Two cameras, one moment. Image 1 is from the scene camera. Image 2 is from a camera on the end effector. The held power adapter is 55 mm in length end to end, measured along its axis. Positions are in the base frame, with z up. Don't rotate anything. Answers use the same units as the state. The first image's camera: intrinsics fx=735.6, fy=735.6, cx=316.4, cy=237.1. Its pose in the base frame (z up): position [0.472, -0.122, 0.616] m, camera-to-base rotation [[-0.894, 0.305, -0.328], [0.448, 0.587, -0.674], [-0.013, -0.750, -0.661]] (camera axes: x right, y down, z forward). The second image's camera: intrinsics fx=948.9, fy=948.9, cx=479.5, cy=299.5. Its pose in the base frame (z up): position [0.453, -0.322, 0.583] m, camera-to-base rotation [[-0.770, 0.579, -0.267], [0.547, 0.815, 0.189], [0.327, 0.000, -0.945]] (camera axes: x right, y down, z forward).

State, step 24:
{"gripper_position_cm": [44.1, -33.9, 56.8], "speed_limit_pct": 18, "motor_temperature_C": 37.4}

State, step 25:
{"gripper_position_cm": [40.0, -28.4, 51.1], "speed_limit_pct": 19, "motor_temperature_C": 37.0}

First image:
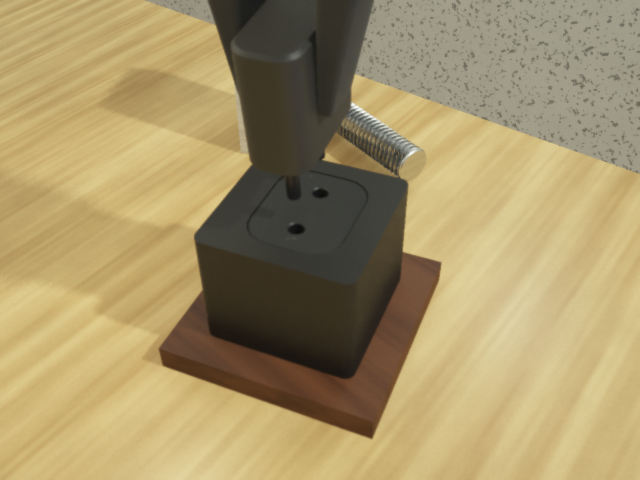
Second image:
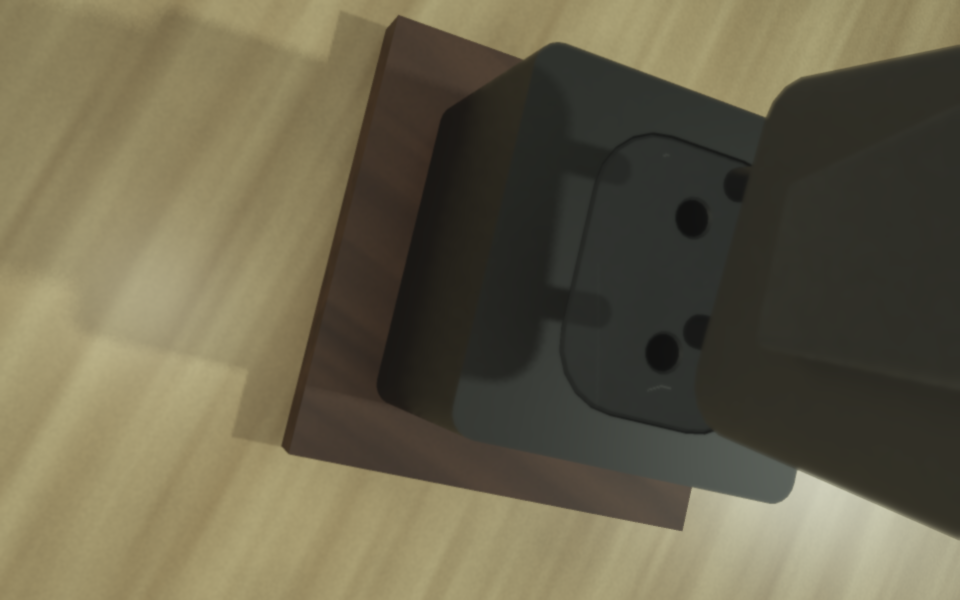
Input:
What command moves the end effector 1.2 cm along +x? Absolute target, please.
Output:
[41.2, -28.4, 51.1]
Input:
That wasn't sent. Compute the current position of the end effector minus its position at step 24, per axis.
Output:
[-4.1, 5.5, -5.7]
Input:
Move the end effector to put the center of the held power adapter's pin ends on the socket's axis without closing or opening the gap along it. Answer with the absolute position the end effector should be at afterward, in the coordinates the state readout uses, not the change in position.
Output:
[40.1, -28.1, 51.1]
